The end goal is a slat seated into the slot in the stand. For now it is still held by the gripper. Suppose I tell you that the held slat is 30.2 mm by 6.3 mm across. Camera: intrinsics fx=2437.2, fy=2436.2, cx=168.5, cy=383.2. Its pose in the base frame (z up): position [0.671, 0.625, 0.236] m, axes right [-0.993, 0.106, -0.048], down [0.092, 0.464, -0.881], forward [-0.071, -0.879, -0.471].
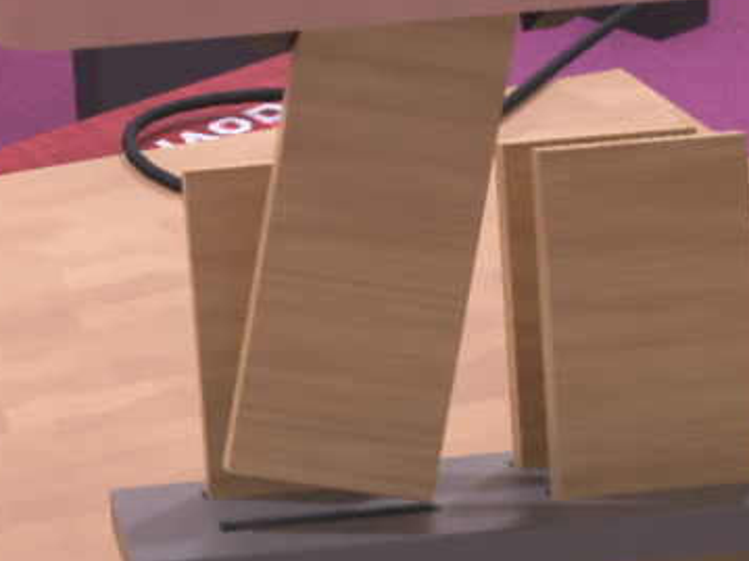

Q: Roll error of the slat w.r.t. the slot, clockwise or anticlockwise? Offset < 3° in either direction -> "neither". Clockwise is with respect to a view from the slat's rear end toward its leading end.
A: neither

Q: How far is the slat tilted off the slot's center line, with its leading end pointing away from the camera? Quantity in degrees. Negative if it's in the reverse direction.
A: -1

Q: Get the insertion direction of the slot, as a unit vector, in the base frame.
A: [0.00, 0.34, -0.94]

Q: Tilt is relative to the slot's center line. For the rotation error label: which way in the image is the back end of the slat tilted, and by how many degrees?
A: Right, 14°

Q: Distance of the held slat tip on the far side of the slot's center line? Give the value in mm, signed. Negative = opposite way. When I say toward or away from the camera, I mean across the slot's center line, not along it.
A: -0.5

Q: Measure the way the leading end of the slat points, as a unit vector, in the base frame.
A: [0.24, 0.32, -0.92]

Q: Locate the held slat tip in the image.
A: (327, 484)

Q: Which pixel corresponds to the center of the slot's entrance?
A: (328, 516)

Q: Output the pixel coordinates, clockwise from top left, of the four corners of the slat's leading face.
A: (222, 465), (424, 494), (432, 503), (227, 474)

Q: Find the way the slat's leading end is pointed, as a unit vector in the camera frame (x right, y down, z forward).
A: [-0.16, 0.98, 0.13]

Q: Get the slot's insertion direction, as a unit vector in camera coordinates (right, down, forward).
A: [0.08, 0.99, 0.15]

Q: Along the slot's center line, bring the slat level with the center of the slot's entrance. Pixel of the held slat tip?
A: (329, 517)
